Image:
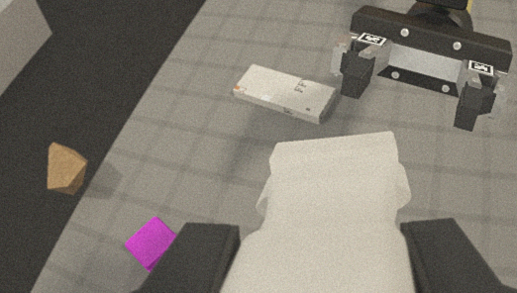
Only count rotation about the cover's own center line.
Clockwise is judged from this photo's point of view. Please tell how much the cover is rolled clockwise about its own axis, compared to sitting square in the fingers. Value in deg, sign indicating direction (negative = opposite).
-6.6
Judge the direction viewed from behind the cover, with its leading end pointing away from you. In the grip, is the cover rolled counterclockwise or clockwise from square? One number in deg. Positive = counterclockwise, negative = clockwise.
6.6
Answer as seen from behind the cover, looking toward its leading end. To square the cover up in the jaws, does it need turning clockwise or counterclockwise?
clockwise
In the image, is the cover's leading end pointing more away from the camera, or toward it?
away
